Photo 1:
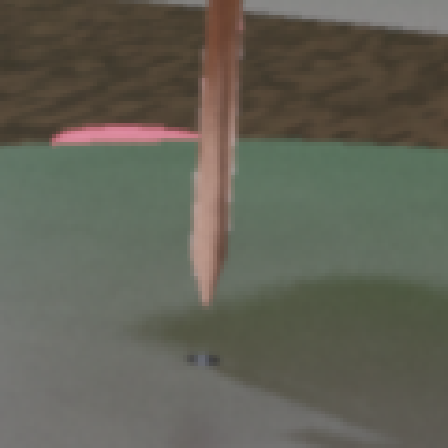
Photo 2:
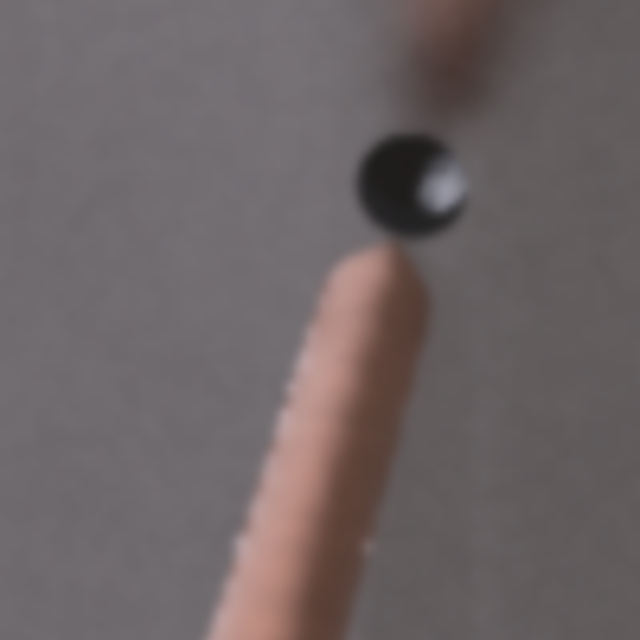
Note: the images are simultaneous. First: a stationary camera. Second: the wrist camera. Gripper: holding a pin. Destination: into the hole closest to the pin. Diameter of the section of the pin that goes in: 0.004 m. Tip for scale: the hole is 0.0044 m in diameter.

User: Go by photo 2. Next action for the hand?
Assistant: It's lined up and straight, so guide it straight in.
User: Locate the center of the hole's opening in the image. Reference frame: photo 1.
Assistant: [202, 359]
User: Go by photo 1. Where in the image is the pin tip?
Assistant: [206, 305]
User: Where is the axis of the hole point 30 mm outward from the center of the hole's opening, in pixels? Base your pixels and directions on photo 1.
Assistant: [218, 106]
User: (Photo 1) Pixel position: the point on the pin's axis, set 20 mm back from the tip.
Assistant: [216, 135]
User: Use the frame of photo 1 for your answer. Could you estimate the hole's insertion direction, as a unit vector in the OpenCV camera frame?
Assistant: [-0.02, 0.95, 0.30]
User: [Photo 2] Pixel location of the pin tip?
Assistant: [394, 246]
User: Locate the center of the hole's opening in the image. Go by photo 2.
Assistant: [411, 186]
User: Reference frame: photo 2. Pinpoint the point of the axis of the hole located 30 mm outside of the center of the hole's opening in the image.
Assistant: [318, 500]
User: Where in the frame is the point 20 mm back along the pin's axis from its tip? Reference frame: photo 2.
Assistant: [331, 458]
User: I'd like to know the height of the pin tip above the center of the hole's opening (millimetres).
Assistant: 7
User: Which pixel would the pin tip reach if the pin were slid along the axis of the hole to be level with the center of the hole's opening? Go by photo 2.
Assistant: [412, 185]
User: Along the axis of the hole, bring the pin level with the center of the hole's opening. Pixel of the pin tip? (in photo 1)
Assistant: [202, 359]
